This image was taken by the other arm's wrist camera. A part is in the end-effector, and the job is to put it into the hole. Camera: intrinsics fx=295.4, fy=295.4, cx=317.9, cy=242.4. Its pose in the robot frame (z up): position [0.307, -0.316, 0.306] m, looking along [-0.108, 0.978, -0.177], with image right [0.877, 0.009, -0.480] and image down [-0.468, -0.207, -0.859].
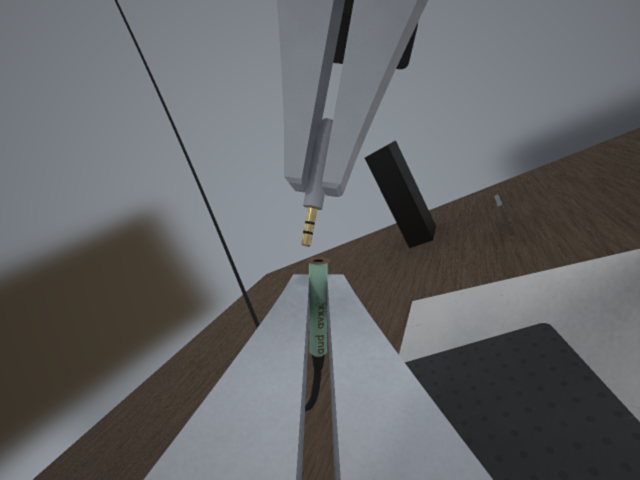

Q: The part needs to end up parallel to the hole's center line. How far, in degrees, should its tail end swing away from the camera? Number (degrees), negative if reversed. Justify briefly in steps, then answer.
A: If it were straight, the part would be seen about 77° from end-on
It's seen about 93° from end-on
Its tail end leans 93 - 77 = 16° farther from the camera, so its tip points closer to the camera
=> -16
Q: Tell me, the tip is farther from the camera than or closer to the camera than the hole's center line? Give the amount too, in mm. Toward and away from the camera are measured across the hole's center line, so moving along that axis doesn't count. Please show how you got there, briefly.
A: Tip at (305, 246), hole at (318, 260)
Gap along the axis ≈ 5.6 mm
Pushed straight in, it lands at (305, 261)
Its miss has a component of 0.8 px closer to the camera
Scale that way ≈ 0.76 px/mm
Offset = 0.8 / 0.76 = 1.1 mm
=> Closer, 1.1 mm
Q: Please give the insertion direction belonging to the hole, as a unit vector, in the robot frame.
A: [-0.48, 0.00, -0.88]
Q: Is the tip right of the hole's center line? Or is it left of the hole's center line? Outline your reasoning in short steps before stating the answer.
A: Tip at (305, 246), hole at (318, 260)
Gap along the axis ≈ 5.6 mm
Pushed straight in, it lands at (305, 261)
Its miss has a component of 12.6 px left
Scale that way ≈ 2.8 px/mm
Offset = 12.6 / 2.8 = 4.5 mm
=> Left
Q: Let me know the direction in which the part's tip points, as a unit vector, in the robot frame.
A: [-0.61, -0.28, -0.75]
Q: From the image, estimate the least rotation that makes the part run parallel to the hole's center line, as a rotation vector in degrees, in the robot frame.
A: [14, -10, -8]
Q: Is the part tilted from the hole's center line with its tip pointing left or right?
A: Left
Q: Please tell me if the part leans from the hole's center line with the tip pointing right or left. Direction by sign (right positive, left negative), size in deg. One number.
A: -10
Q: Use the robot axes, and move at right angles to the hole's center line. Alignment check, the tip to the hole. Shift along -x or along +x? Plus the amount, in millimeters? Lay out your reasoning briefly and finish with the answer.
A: Move right ≈ 4.5 mm, along [0.88, 0.03, -0.48]
Move farther from the camera ≈ 1.0 mm, along [-0.03, 1.00, 0.02]
x: 4.5 × 0.88 + 1.0 × -0.03 = 3.9 mm
=> +x, 3.9 mm
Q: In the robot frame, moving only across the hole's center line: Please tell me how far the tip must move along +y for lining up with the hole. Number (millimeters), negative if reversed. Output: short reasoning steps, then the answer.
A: Move right ≈ 4.5 mm, along [0.88, 0.03, -0.48]
Move farther from the camera ≈ 1.0 mm, along [-0.03, 1.00, 0.02]
y: 4.5 × 0.03 + 1.0 × 1.0 = 1.1 mm
=> 1.1
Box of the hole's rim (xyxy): [312, 259, 323, 262]
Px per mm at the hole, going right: 2.8
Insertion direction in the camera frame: [0.00, 0.98, 0.21]
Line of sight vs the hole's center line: 74 degrees
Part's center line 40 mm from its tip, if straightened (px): (304, 125)
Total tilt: 19 degrees
